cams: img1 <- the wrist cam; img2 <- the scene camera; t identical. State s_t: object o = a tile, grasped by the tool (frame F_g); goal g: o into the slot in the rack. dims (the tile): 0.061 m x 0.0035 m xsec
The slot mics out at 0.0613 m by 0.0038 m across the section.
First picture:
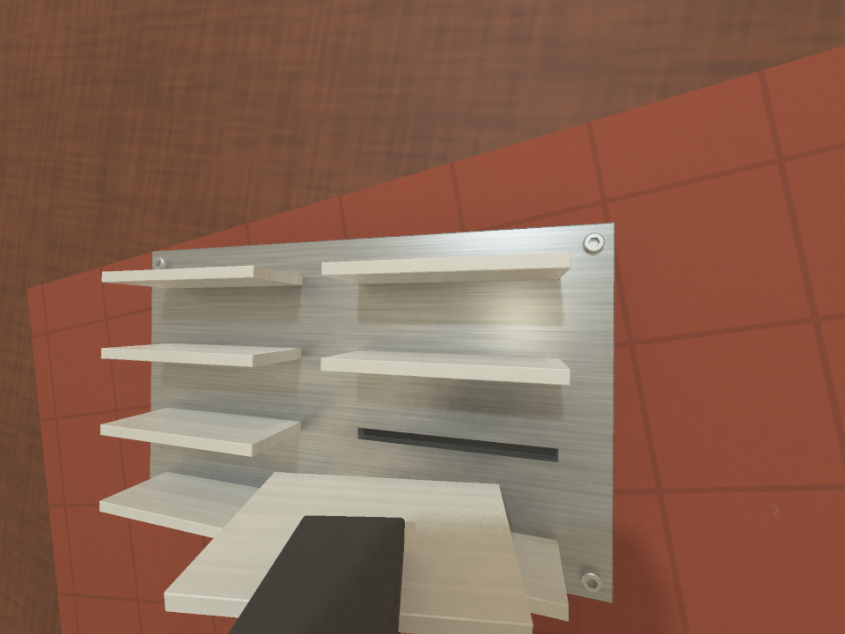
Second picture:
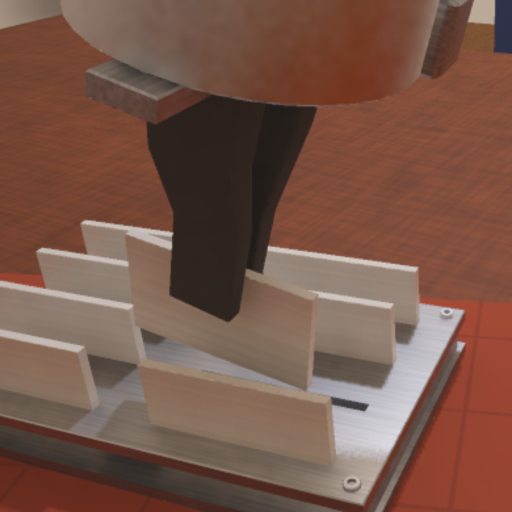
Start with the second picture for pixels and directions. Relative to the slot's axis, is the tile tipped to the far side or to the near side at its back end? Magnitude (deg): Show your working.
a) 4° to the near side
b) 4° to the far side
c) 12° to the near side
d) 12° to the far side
Leading end at [221, 354]
10 mm back along its center line: [220, 331]
If it were straight, that would be at [217, 328]
The difference has a component of 3.4 px to the near side
At about 1.74 px/mm, that's 3.4 / 1.74 = 2.0 mm
Its back end leans asin(2.0 / 10) = 12° that way, so its leading end points to the far side
Answer: c
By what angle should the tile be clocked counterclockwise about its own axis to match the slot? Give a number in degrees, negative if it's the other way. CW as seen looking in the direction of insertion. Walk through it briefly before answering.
Across its leading end, its midline runs from [138, 323] to [309, 388]
Matched to the slot, that would run from [137, 324] to [310, 386]
So it's rolled about 1° clockwise
Answer: 1
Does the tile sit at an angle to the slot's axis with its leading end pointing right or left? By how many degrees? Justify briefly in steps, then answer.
Leading end at [221, 354]
10 mm back along its center line: [220, 331]
If it were straight, that would be at [217, 328]
The difference has a component of 3.5 px right
At about 3.34 px/mm, that's 3.5 / 3.34 = 1.0 mm
Its back end leans asin(1.0 / 10) = 6° that way, so its leading end points left
Answer: left, 6°
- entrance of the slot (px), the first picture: [449, 443]
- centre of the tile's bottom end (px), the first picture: [384, 483]
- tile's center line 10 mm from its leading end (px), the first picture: [376, 508]
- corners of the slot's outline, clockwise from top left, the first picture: [357, 427], [558, 448], [558, 462], [357, 439]
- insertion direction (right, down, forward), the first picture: [0.27, 0.01, 0.96]
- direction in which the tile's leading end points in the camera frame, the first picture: [0.08, -0.10, 0.99]
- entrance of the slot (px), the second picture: [279, 389]
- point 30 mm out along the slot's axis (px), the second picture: [269, 311]
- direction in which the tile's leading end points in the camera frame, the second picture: [-0.11, 0.79, 0.60]
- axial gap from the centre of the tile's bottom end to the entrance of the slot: 15.5 mm
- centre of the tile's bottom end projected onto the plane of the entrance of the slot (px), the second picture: [228, 394]
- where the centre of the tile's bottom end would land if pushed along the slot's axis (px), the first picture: [402, 460]
